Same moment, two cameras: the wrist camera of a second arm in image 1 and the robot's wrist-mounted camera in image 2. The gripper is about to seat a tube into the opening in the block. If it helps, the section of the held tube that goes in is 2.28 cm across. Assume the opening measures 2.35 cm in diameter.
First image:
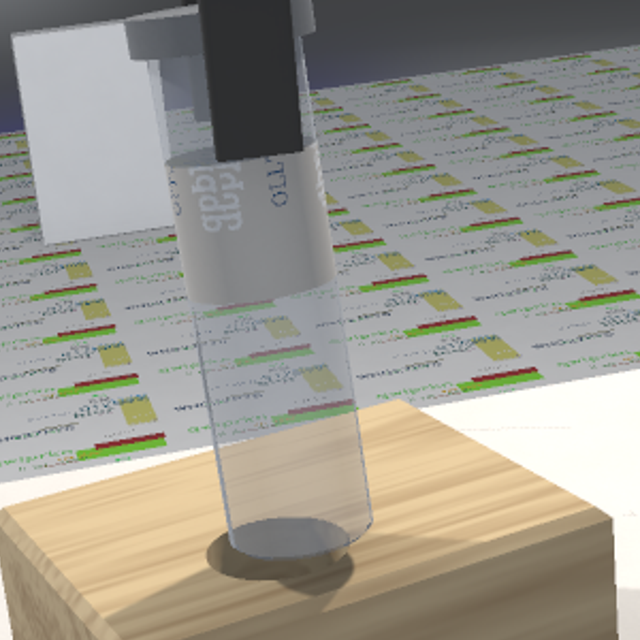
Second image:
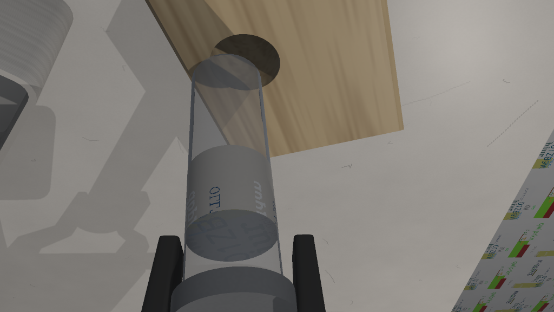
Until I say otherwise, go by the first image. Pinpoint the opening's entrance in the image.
[278, 547]
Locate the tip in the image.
[302, 534]
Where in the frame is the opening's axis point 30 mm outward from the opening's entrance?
[258, 373]
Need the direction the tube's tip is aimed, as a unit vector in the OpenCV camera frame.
[0.15, 0.95, 0.26]
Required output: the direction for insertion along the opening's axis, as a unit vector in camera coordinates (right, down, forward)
[0.10, 0.94, 0.33]
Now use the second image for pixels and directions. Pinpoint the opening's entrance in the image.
[245, 63]
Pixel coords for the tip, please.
[226, 80]
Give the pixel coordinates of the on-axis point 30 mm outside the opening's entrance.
[242, 129]
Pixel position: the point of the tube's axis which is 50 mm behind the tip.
[230, 201]
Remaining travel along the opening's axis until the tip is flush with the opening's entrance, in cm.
0.44 cm
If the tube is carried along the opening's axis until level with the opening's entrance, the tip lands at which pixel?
[227, 72]
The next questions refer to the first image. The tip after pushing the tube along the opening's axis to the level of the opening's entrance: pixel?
[305, 559]
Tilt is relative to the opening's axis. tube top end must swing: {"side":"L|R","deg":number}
{"side":"R","deg":2.7}
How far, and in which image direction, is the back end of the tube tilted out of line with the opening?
2.7° to the left
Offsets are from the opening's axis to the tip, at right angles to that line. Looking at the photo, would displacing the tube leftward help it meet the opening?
Yes
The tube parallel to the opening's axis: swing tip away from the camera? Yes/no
Yes
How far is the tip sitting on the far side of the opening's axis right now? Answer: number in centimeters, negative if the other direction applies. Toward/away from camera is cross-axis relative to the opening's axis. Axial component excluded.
-0.57
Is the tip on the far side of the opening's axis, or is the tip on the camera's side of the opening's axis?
Camera's side
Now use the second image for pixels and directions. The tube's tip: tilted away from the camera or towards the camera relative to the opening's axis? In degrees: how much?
Away, 2.7°
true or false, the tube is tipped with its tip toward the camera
false
